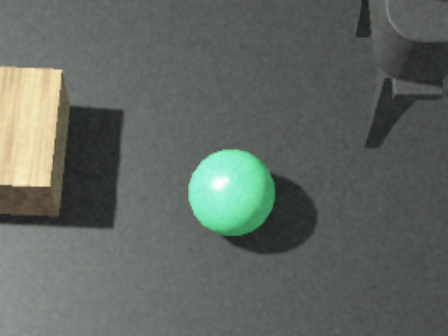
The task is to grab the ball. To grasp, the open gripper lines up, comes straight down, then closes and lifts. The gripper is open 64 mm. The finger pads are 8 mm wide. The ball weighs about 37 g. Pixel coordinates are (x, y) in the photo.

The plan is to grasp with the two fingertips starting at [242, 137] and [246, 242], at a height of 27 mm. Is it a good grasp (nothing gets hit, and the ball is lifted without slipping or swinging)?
Yes.
